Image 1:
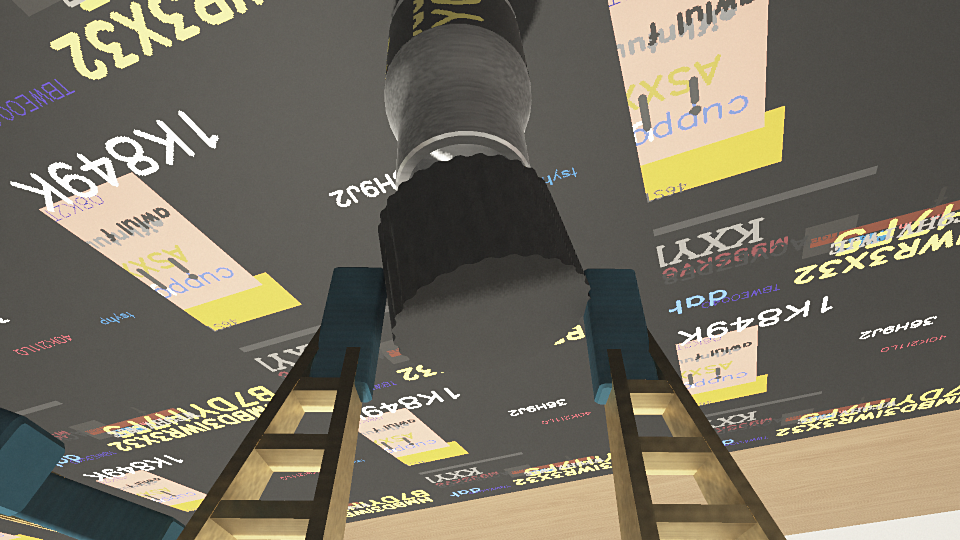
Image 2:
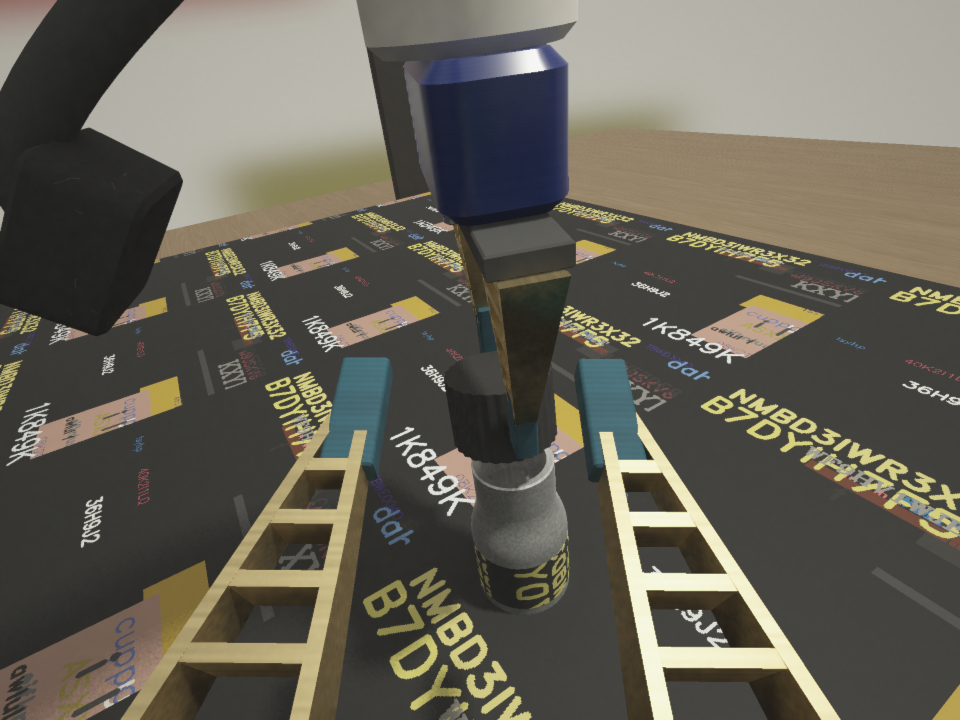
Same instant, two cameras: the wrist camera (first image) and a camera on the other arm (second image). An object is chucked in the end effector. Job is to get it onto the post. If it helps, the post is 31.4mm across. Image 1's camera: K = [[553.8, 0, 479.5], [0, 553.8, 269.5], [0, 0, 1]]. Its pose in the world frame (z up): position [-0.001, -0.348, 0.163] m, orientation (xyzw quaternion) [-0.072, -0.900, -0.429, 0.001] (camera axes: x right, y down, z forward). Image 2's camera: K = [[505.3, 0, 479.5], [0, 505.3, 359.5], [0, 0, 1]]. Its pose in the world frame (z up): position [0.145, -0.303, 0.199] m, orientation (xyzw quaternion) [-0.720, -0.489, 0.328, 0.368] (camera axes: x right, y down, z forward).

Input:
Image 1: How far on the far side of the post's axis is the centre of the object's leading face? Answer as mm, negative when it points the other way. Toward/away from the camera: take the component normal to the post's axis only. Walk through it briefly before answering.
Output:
Image 1: leading end at (466, 223), post at (464, 189)
Image 2: leading end at (505, 433), post at (512, 458)
Let g be the gap along the axis, d the offset away from image 1's camera, and s the offset to the right in image 1
s ≈ 0.0 mm
In image 1 it looks 7.3 mm out along the axis: 0.67 g + 0.74 d = 7.3
In image 2 it looks -1.6 mm across the axis (right is positive): 0.98 d - 0.2 s = -1.6
Solving: g = 12.7 mm, d = -1.6 mm
Answer: -1.6
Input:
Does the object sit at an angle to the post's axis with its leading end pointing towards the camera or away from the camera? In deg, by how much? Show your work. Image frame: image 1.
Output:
Leading end at (466, 223)
20 mm back along its center line: (487, 297)
If it were straight, that would be at (471, 298)
The difference has a component of 1.0 px away from the camera
At about 3.09 px/mm, that's 1.0 / 3.09 = 0.3 mm
Its rear end leans asin(0.3 / 20) = 1° that way, so its leading end points towards the camera
Answer: 1° towards
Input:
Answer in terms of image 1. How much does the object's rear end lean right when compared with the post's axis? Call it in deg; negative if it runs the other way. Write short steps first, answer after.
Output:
Leading end at (466, 223)
20 mm back along its center line: (487, 297)
If it were straight, that would be at (471, 298)
The difference has a component of 15.4 px right
At about 5.23 px/mm, that's 15.4 / 5.23 = 2.9 mm
Its rear end leans asin(2.9 / 20) = 8° that way, so its leading end points left
Answer: 8
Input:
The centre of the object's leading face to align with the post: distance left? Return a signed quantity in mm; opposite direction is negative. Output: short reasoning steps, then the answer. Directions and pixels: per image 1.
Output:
Leading end at (466, 223), post at (464, 189)
Gap along the axis ≈ 12.6 mm
Pushed straight on, it lands at (464, 183)
Its miss has a component of 0.1 px left
Scale that way ≈ 4.36 px/mm
Offset = 0.1 / 4.36 = 0.0 mm
Answer: 0.0
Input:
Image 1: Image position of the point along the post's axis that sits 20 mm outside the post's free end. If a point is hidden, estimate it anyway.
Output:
(468, 254)
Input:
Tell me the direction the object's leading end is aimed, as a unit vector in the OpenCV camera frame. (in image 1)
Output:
[-0.21, -0.76, 0.61]
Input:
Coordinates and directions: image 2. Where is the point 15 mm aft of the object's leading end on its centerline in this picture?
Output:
(500, 397)
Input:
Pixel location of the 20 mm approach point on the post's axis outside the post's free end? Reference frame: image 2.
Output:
(507, 416)
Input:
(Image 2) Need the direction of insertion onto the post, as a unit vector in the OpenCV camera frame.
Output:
[0.11, 0.85, 0.51]
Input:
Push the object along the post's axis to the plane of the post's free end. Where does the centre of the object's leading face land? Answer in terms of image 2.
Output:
(508, 459)
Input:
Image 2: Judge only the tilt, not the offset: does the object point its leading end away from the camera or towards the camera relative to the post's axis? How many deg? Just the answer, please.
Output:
9° towards
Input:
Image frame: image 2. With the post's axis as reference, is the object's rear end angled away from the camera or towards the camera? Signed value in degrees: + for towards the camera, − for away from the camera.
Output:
-9
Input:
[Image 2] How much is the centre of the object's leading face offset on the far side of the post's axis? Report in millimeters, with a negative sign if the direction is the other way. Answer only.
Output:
-0.3
